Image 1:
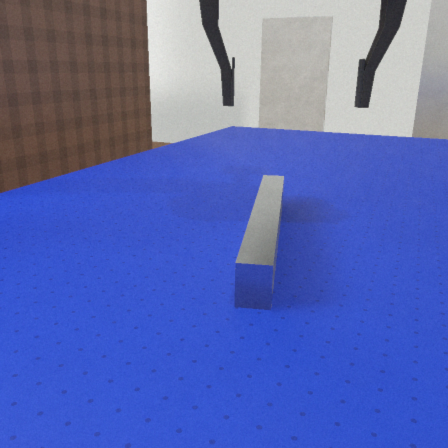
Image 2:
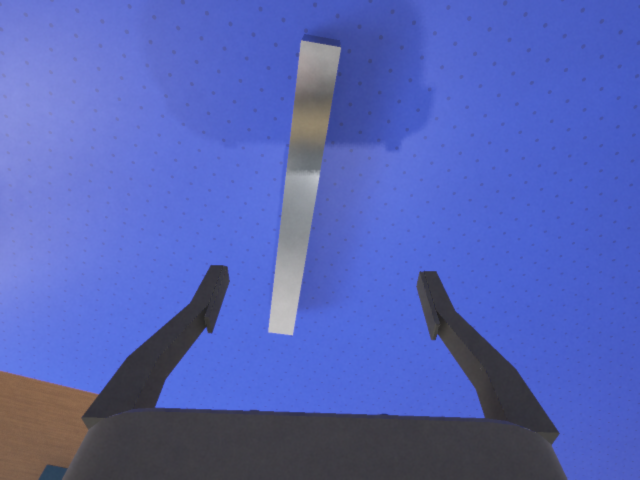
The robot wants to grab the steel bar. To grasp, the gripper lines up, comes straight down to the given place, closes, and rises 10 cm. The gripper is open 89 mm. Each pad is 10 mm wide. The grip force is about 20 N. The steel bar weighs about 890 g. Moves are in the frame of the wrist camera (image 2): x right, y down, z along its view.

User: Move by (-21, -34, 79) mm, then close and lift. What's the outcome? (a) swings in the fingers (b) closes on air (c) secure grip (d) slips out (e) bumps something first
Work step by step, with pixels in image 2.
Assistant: Open fingertips: (225, 213) and (356, 216)
Their height above the table: 14 mm
Way in: clear.
The fingers overlap it by 12 mm from their tips.
Width at the pads: 20 mm
Once gripped, the pads press on it about 5° from head-on.
Weight: about 890 g
Center of mass: (297, 213), 1 mm horizontally from the middle of where it's gripped
The pads can hold that.
Answer: c

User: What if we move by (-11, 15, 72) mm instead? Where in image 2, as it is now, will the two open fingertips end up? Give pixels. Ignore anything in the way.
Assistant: (238, 286) and (372, 290)

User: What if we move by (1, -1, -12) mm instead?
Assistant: (225, 274) and (427, 279)
